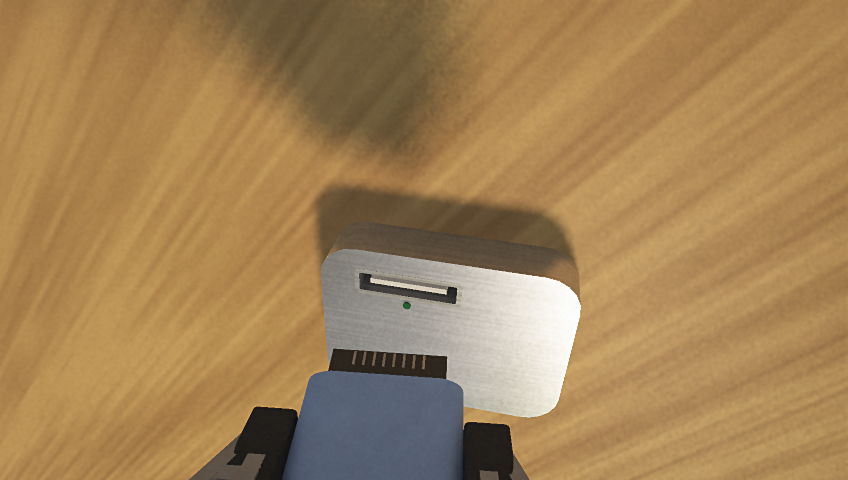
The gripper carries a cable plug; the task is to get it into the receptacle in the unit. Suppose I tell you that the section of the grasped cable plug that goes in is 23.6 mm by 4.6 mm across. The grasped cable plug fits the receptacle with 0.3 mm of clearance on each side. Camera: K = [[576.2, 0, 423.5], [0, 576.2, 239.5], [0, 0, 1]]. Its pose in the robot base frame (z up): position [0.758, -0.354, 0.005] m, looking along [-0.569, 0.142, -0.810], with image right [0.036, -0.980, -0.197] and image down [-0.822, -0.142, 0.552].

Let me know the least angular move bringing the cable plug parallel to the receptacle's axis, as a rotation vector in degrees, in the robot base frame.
[-8, 3, 0]
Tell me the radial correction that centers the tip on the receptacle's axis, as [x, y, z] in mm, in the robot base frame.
[0.0, 1.6, 0.0]
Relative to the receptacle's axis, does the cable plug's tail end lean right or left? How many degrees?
8.5° right
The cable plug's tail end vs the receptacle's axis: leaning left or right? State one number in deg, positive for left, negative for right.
-8.5
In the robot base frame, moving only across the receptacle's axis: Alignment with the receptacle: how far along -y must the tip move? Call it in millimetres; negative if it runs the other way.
-2
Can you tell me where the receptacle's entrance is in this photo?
(407, 288)
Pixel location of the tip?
(390, 359)
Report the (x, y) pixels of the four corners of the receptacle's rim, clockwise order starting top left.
(359, 272), (457, 287), (456, 304), (359, 288)
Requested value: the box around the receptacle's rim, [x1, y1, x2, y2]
[359, 272, 457, 304]
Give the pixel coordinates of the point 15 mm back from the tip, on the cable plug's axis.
(381, 420)
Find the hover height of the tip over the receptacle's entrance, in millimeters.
23
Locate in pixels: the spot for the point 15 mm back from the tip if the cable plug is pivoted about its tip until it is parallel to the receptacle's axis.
(370, 416)
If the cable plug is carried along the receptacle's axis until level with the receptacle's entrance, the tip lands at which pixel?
(414, 289)
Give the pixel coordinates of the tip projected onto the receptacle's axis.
(382, 357)
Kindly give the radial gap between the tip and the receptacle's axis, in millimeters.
2
